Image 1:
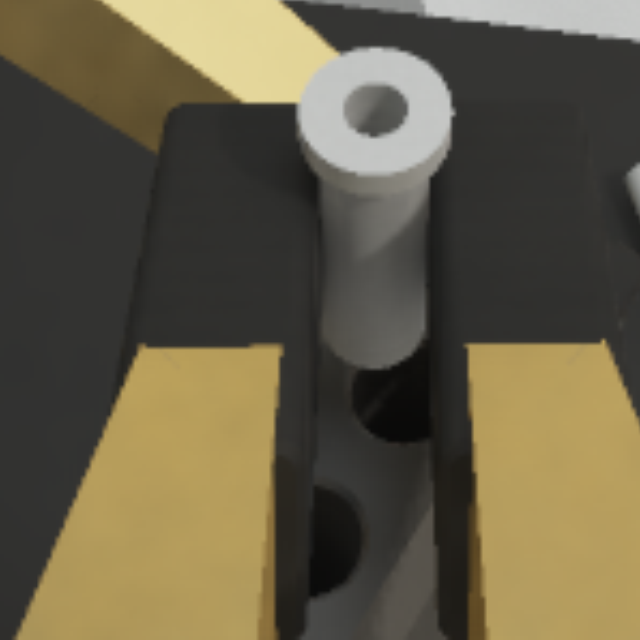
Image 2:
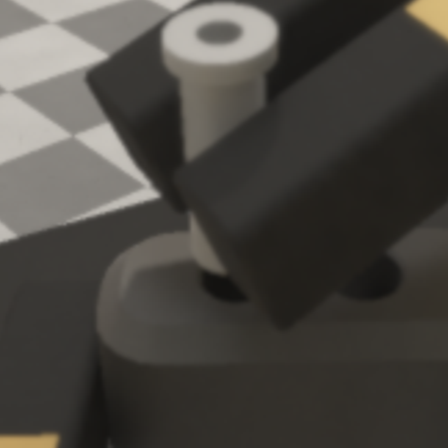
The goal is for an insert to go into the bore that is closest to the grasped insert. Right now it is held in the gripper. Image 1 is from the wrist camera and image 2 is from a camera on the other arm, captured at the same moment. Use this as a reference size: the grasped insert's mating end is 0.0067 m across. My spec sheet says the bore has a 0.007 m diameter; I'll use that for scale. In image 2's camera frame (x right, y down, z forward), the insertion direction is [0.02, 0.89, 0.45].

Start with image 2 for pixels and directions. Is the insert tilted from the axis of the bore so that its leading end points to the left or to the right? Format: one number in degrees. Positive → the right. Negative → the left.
0

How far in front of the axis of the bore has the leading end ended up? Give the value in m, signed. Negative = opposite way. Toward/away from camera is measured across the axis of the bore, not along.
0.0026

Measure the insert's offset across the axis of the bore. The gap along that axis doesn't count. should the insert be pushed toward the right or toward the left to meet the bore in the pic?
toward the right

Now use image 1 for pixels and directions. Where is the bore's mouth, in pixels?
[403, 389]

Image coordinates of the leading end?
[374, 321]

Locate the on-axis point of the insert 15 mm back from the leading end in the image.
[375, 183]

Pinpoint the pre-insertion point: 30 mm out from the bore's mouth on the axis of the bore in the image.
[409, 107]

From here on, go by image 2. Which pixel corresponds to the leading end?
[231, 246]

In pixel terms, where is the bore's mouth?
[239, 272]

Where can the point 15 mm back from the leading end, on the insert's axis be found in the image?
[223, 106]

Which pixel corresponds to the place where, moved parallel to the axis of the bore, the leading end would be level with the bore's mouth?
[233, 292]

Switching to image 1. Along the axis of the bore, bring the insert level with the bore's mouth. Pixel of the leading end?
[374, 365]

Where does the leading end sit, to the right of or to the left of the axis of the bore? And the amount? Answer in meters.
Left, 0.0020 m
